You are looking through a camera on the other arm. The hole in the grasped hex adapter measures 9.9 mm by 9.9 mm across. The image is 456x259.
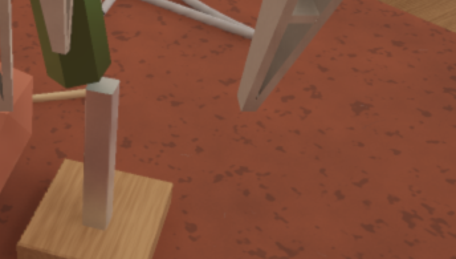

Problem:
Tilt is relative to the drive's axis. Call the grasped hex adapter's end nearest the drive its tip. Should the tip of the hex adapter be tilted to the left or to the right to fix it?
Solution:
The tip should be tilted to the left.
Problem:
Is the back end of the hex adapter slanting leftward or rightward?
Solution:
It slants leftward.
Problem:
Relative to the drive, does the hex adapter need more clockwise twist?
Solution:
No.
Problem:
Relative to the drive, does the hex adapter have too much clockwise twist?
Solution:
Yes.
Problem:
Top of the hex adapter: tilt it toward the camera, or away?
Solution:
Away
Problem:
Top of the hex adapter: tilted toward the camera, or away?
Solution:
Toward
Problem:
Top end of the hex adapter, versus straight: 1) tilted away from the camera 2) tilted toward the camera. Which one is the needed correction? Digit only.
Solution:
1
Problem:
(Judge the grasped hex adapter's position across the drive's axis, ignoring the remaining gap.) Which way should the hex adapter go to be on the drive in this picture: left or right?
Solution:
right
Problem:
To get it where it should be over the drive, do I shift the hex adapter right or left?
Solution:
right
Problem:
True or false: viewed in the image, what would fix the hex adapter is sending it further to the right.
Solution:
True
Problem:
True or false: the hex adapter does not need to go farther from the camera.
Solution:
True
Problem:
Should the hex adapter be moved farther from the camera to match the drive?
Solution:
No
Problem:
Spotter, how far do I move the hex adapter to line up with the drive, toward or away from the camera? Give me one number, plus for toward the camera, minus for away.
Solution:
+1.8 mm
